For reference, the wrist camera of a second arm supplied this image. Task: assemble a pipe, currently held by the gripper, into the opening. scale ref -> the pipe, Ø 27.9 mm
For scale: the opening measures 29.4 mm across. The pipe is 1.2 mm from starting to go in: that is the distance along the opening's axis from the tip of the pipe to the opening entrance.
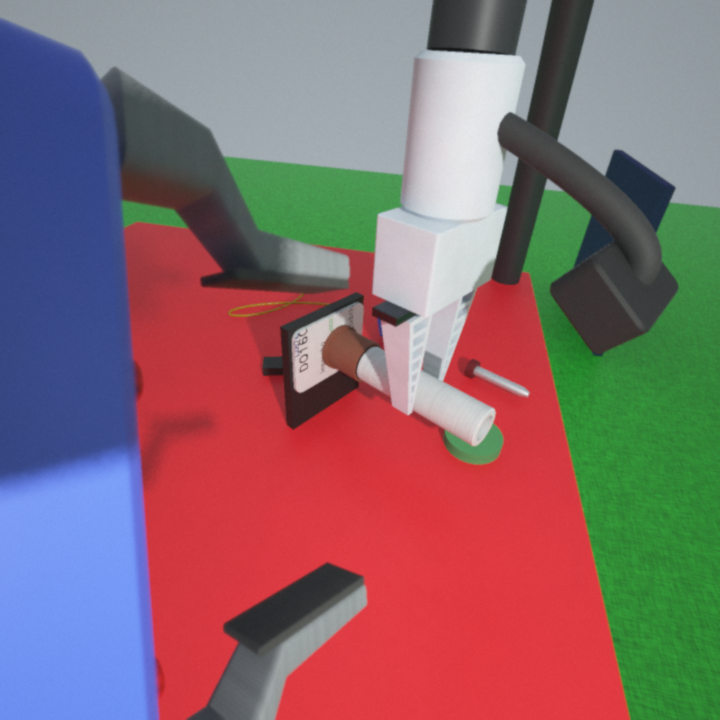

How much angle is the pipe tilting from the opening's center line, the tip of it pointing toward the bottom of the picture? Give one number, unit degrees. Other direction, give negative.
0.0
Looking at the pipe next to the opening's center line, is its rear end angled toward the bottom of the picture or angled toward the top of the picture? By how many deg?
0.0°
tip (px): (369, 363)
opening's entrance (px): (368, 362)
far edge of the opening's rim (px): (376, 367)
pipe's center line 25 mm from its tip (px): (394, 377)
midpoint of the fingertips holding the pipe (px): (416, 397)
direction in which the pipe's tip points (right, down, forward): [-0.74, -0.42, 0.53]
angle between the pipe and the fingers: 90.0°
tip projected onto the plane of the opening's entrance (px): (368, 362)
